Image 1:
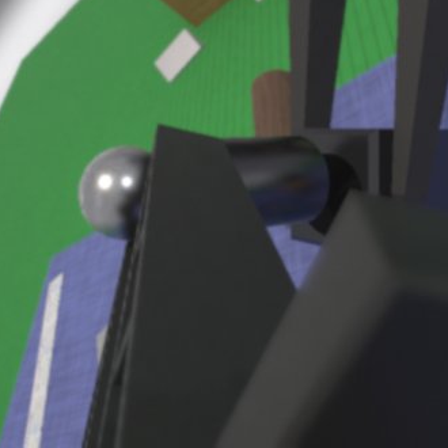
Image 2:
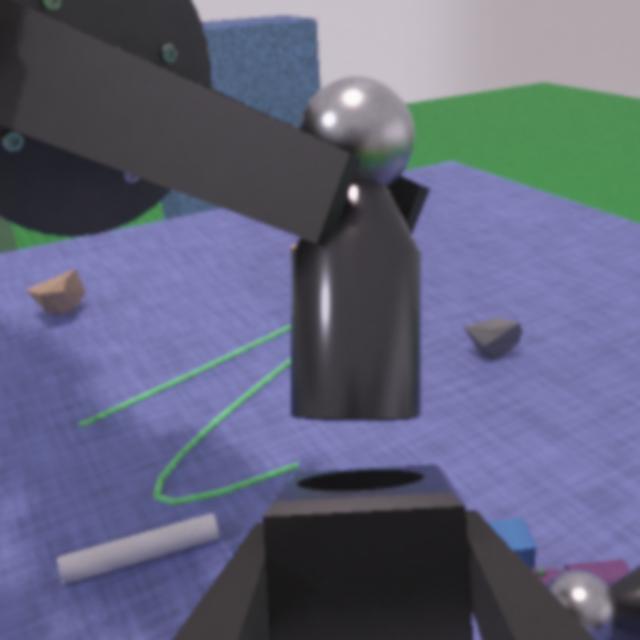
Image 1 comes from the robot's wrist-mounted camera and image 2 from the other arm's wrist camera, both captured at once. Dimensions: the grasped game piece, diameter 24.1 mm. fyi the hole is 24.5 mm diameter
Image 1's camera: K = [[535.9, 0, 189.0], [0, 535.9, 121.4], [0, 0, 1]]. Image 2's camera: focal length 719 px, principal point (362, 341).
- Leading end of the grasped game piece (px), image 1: (298, 178)
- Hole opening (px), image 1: (328, 195)
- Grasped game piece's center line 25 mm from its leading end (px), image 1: (224, 184)
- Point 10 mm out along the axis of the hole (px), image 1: (304, 197)
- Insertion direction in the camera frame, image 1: [0.83, 0.01, 0.56]
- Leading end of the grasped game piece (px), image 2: (355, 417)
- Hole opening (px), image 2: (360, 479)
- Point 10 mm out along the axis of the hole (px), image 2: (357, 427)
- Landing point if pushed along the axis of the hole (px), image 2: (359, 484)
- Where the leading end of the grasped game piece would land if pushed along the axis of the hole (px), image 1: (329, 176)
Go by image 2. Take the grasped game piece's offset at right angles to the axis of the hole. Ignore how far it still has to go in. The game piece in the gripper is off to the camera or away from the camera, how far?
To the camera, 5 mm.
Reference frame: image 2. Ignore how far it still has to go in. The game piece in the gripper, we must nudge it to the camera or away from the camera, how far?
Away from the camera, 5 mm.
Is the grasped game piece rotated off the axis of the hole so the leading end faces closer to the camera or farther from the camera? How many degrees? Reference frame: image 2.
1° closer
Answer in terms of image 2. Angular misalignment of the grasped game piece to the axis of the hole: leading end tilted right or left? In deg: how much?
4° left
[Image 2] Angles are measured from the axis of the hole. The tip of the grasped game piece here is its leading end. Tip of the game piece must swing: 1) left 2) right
2
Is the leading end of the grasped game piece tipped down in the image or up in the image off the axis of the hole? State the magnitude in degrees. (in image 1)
1° up
